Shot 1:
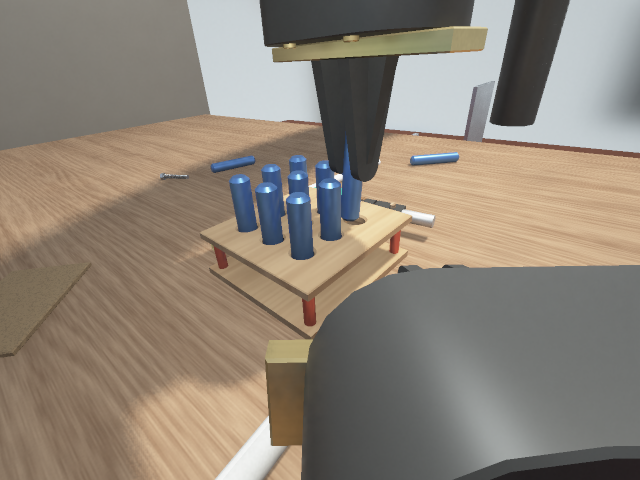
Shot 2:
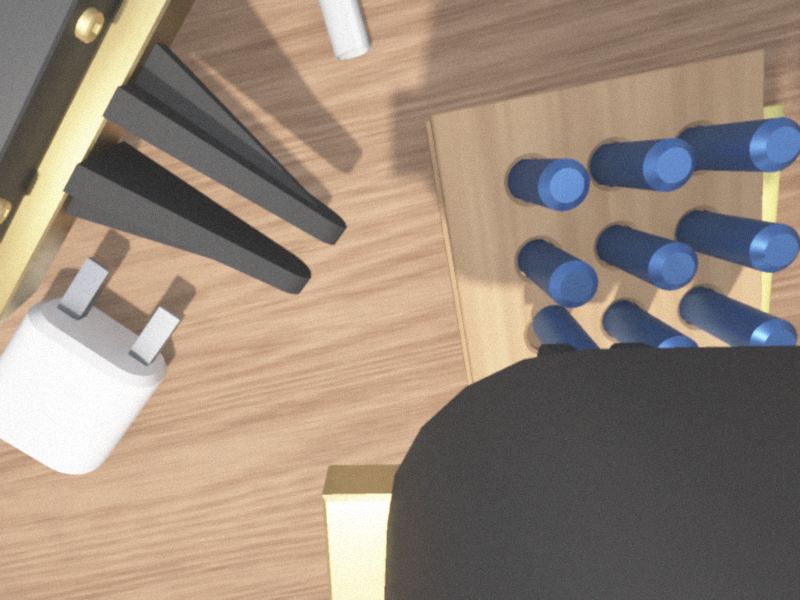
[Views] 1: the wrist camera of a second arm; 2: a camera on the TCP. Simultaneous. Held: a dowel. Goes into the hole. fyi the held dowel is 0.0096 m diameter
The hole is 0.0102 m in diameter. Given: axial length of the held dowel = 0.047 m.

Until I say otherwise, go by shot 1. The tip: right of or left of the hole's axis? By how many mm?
2.9 mm left
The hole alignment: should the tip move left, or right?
right
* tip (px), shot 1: [349, 219]
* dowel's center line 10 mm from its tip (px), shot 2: [563, 338]
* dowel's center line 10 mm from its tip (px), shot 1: [350, 199]
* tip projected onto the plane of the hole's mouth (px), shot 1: [349, 222]
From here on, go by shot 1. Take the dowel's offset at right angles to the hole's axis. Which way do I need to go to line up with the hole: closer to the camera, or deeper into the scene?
Deeper into the scene.
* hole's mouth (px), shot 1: [355, 219]
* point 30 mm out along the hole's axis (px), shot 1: [356, 160]
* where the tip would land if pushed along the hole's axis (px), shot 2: [548, 318]
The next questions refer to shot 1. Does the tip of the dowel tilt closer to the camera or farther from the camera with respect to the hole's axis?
closer
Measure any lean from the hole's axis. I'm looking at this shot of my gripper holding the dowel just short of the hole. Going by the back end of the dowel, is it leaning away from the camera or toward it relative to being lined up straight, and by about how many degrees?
Away from the camera, 6°
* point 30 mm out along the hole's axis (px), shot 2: [592, 385]
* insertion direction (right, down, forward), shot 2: [0.00, -0.27, 0.96]
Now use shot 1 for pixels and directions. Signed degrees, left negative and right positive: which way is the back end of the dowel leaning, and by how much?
+4°
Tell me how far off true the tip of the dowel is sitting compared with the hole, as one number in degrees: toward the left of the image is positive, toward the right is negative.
4°
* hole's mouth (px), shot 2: [547, 334]
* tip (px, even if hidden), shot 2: [550, 320]
